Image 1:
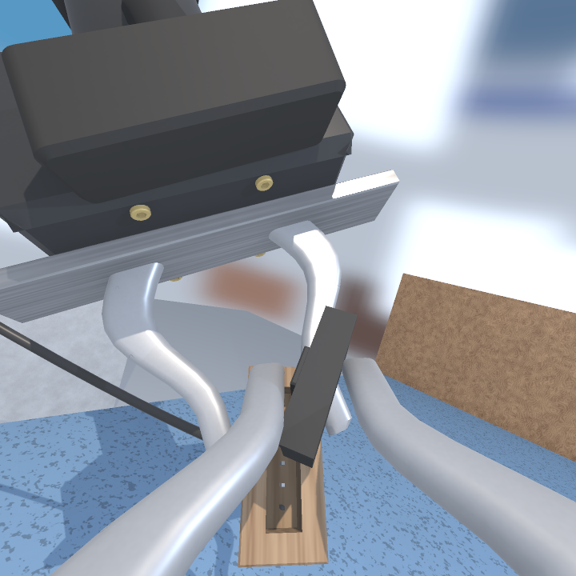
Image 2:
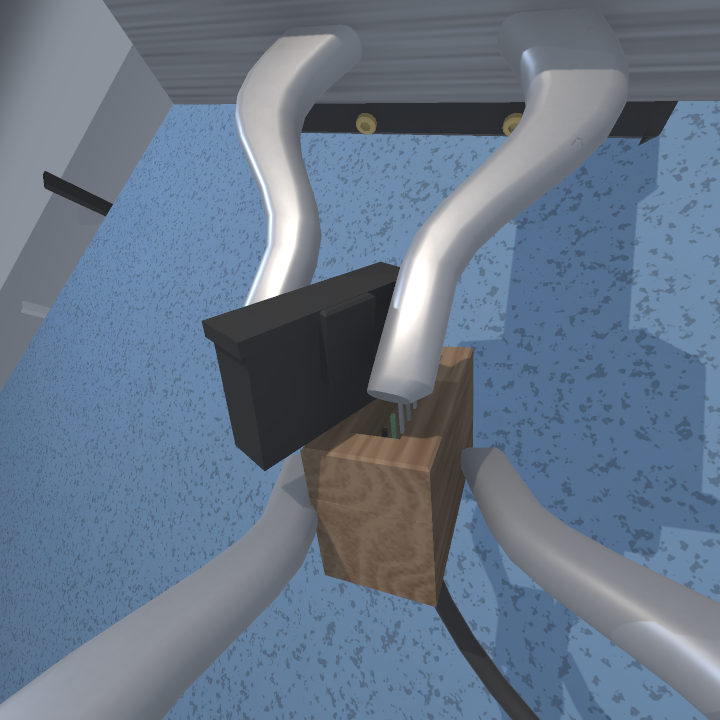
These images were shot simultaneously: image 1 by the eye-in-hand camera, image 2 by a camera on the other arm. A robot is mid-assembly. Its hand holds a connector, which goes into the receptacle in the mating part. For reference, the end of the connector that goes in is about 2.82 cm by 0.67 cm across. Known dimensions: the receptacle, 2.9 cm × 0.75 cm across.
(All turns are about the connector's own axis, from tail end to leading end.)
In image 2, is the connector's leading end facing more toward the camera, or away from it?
Away
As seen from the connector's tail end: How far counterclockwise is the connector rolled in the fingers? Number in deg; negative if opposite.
-24
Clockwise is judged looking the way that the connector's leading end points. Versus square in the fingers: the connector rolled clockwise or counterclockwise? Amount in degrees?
24° clockwise
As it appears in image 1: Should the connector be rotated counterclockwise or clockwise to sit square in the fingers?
Counterclockwise
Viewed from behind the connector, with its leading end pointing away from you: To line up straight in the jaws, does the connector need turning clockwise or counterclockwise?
Counterclockwise
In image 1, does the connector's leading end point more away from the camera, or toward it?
Away
